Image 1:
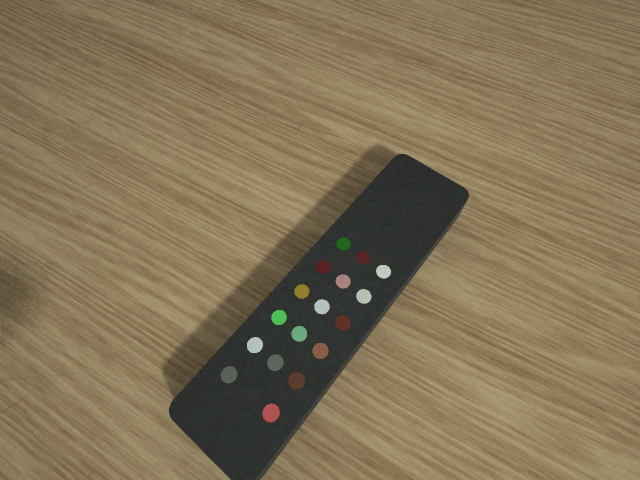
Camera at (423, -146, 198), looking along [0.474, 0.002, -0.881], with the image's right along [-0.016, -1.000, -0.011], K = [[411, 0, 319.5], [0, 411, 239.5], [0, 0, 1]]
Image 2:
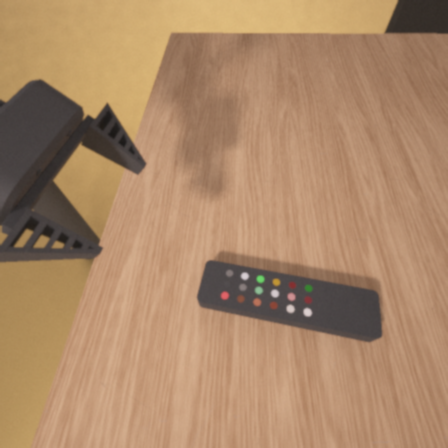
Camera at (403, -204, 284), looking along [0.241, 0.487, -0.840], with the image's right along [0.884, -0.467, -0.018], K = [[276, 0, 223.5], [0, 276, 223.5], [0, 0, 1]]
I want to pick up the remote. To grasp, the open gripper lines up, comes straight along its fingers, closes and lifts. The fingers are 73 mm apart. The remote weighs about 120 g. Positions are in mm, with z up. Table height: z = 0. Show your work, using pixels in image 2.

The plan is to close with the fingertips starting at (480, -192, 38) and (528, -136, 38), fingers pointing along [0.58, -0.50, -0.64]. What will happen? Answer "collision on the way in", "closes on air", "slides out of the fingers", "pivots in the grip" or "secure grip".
Open fingertips: (303, 335) and (308, 258)
Their height above the table: 38 mm
Way in: clear.
Between the pads: nothing. They close 19 mm to the side of it.
Answer: closes on air
